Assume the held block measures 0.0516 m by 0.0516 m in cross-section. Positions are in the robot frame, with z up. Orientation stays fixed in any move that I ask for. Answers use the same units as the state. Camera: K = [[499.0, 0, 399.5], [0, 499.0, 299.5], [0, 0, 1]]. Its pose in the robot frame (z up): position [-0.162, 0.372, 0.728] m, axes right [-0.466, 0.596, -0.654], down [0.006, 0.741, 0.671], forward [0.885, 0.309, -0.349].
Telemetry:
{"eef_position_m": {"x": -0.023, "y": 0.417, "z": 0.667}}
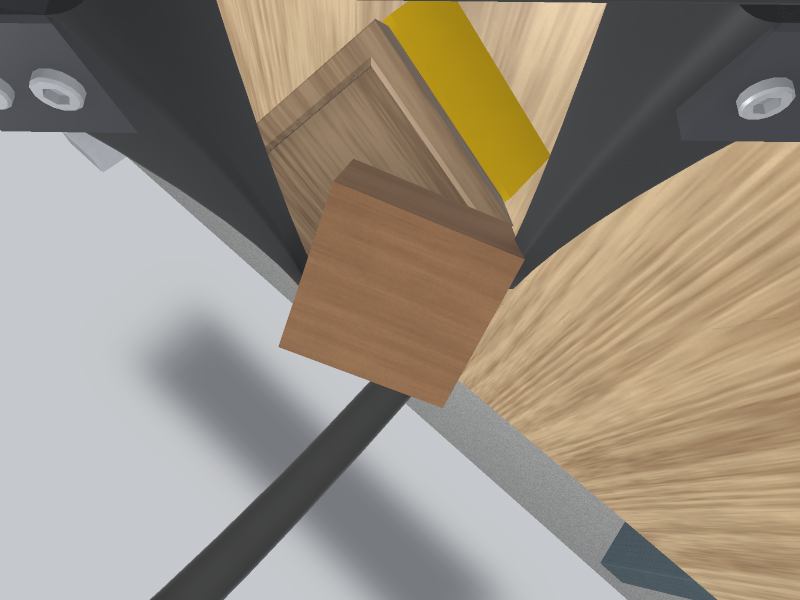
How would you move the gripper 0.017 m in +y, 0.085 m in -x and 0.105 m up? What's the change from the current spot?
{"x": -0.085, "y": 0.017, "z": 0.105}
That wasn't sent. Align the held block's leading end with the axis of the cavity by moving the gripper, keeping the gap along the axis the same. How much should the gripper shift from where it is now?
{"x": -0.001, "y": -0.025, "z": -0.001}
